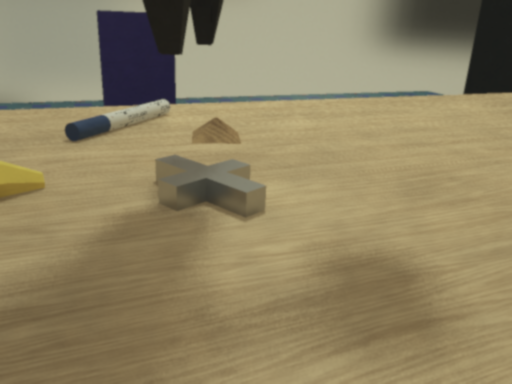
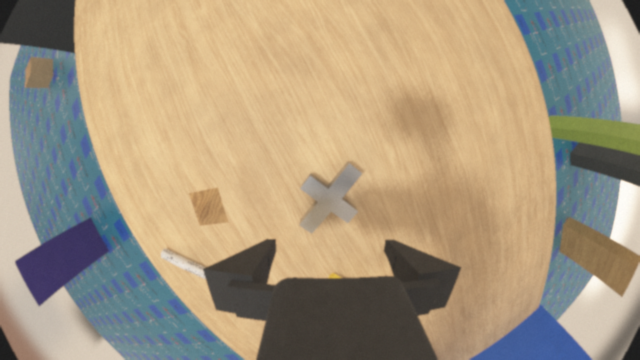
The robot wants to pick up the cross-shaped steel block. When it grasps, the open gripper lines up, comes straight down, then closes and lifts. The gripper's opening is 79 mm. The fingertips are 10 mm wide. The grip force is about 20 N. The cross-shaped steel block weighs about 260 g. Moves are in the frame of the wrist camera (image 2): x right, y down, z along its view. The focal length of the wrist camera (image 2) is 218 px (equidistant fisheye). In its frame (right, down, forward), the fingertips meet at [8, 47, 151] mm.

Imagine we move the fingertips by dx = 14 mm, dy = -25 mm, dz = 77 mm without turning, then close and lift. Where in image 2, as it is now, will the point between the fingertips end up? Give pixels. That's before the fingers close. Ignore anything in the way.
[340, 201]

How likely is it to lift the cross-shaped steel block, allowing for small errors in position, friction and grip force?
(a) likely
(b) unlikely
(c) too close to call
a

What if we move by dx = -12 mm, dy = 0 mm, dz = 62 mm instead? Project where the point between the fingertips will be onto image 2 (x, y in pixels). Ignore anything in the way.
[316, 227]

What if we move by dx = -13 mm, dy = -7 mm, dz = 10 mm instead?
[313, 233]
